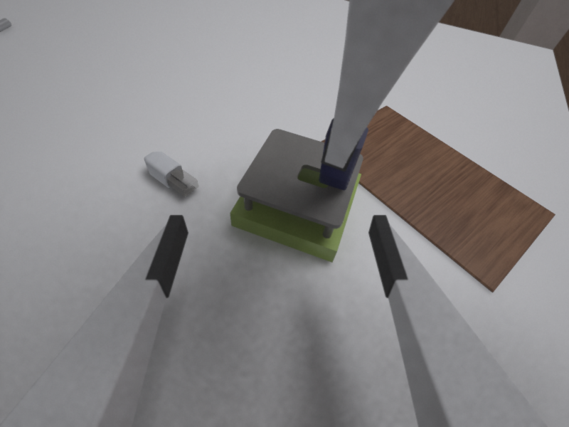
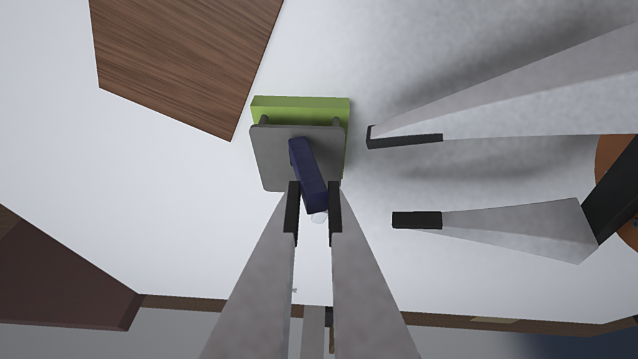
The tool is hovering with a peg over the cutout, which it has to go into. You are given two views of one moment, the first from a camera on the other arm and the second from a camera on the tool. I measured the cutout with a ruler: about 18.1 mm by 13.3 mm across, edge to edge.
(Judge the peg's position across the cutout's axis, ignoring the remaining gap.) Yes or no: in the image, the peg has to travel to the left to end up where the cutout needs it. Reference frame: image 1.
Yes
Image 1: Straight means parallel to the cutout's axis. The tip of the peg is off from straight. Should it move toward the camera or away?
toward
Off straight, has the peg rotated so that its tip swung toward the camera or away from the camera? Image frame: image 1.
Away from the camera
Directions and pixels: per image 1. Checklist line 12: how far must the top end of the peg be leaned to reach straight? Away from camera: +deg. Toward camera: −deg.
19°
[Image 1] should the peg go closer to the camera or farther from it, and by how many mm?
farther from the camera, 1.1 mm
